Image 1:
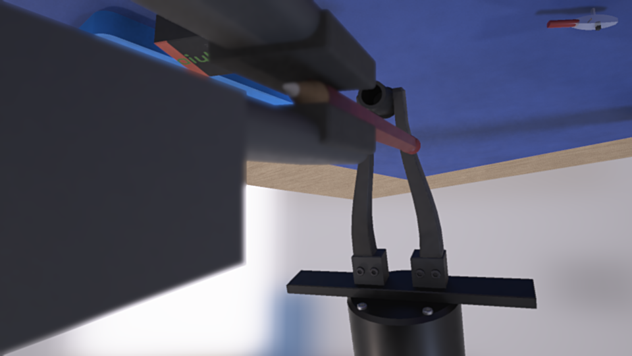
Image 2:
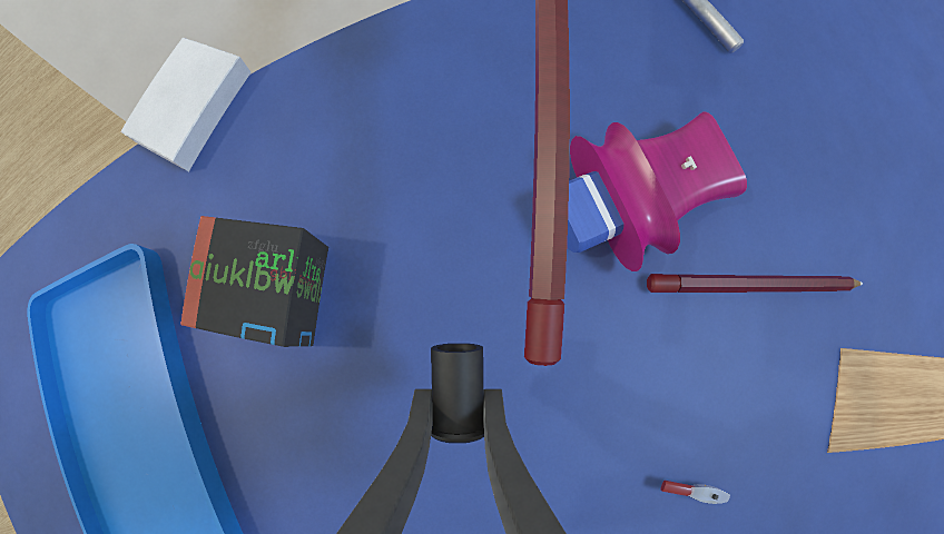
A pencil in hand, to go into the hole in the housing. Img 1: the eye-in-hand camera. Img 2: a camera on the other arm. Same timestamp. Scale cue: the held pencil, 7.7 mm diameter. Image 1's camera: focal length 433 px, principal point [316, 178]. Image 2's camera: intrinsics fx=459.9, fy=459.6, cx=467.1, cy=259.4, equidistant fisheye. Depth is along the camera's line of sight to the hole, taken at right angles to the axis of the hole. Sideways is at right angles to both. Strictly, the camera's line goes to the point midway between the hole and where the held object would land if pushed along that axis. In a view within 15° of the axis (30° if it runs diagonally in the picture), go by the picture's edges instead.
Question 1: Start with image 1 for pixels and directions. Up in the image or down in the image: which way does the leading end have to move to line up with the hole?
up

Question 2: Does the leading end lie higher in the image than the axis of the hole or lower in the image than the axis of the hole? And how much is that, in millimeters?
11.4 mm lower

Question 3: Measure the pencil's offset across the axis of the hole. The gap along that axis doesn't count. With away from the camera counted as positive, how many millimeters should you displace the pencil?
29.6 mm

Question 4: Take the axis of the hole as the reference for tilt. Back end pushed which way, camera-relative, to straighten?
Away from the camera.

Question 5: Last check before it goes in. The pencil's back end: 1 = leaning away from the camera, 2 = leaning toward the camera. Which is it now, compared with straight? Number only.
2
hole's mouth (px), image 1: [371, 94]
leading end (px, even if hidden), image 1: [412, 145]
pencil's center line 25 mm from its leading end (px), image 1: [402, 141]
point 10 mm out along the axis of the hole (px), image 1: [365, 90]
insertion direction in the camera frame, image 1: [0.41, 0.02, 0.91]
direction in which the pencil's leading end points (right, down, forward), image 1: [0.36, 0.00, 0.93]
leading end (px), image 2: [542, 362]
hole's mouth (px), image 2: [457, 347]
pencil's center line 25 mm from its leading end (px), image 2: [549, 241]
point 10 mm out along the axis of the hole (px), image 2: [456, 309]
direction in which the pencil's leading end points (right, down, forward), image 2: [-0.04, 1.00, 0.02]
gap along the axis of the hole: 1.4 mm
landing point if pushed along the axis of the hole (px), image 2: [542, 369]
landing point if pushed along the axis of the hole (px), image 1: [413, 145]

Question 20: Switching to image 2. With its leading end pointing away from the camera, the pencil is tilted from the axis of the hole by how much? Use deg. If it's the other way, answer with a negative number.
+0.9

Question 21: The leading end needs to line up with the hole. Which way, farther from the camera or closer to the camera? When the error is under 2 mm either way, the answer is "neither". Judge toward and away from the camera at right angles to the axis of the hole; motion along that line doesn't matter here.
farther
